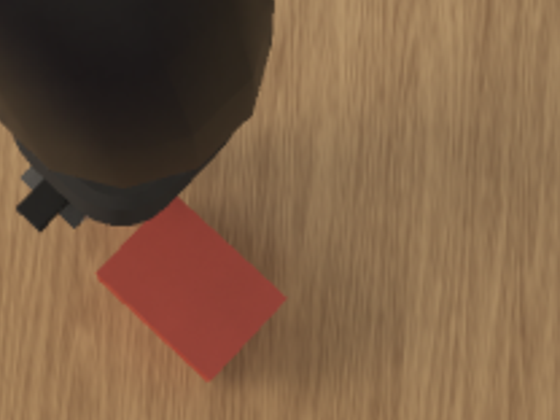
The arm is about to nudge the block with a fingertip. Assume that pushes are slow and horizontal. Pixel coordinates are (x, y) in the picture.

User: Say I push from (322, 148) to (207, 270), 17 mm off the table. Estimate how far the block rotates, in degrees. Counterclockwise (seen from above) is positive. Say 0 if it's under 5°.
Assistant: 0
